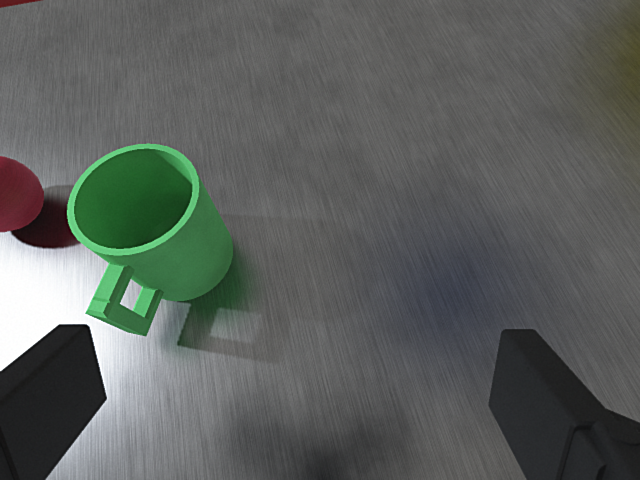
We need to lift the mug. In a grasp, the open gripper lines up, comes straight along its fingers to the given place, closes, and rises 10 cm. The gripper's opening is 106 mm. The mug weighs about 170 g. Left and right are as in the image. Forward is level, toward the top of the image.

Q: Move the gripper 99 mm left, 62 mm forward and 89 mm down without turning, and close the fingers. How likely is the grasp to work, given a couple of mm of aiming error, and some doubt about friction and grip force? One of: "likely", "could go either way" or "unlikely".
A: likely

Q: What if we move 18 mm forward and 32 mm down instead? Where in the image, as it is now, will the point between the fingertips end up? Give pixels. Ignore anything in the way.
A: (302, 326)

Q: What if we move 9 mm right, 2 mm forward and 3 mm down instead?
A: (326, 360)

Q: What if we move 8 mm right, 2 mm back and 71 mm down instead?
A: (326, 392)
